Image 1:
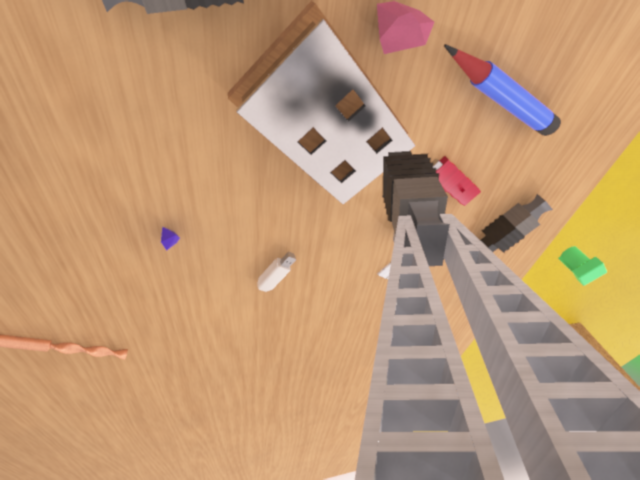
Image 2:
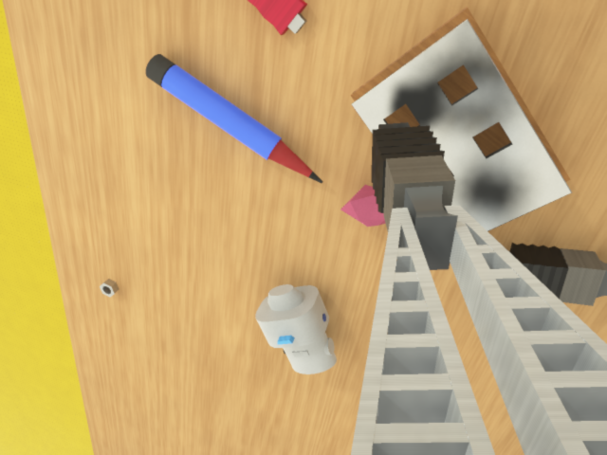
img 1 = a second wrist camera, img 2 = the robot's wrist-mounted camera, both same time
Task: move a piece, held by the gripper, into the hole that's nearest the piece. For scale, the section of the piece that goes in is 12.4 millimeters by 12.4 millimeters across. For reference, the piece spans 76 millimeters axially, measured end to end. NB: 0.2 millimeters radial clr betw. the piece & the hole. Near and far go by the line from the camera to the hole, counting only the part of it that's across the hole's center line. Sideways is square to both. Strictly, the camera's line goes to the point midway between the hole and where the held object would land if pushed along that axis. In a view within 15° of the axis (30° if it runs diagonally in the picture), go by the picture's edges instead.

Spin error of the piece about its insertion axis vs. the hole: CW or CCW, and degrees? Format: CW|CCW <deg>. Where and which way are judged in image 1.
CW 35.9
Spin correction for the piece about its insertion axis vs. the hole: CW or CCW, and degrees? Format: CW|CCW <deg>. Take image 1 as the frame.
CCW 35.9
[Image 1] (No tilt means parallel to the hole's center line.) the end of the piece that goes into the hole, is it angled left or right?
right
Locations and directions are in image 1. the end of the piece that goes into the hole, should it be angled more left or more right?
left
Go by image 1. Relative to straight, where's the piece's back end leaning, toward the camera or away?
It's leaning toward the camera.
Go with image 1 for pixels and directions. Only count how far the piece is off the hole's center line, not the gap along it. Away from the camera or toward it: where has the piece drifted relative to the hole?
Away from it
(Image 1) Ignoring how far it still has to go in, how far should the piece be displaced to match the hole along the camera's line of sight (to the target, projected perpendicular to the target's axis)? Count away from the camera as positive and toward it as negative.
-1.7 mm
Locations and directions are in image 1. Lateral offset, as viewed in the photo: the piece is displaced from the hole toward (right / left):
Right
